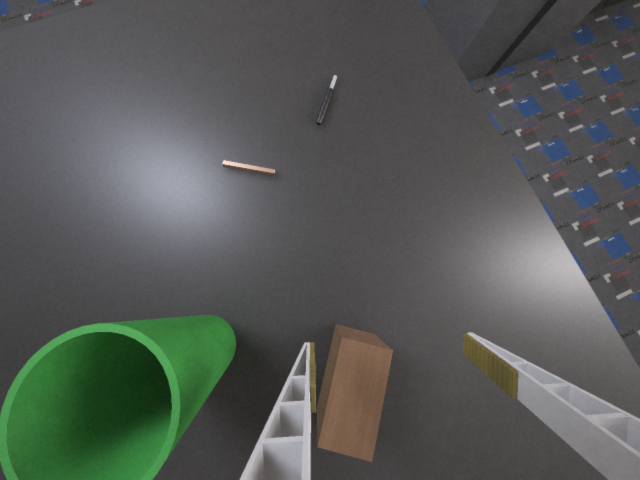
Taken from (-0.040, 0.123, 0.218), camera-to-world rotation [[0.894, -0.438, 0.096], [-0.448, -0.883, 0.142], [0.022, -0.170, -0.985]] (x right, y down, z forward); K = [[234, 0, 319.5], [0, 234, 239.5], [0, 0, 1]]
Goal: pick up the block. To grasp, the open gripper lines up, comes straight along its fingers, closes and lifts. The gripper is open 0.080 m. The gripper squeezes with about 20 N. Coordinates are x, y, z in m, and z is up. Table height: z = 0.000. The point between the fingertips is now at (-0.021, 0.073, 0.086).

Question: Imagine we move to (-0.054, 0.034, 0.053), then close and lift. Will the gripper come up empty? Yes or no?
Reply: Yes

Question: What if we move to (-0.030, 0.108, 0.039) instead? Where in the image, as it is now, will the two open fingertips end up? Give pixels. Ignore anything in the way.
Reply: (283, 295) and (389, 289)

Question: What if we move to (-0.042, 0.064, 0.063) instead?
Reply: (289, 372) and (417, 364)
